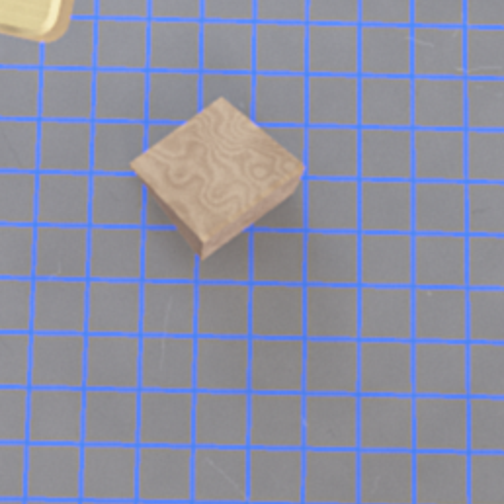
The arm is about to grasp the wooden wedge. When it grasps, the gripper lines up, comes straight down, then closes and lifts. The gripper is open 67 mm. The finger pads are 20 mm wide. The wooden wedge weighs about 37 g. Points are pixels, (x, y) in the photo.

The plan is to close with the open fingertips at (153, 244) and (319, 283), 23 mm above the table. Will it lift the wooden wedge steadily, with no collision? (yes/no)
no
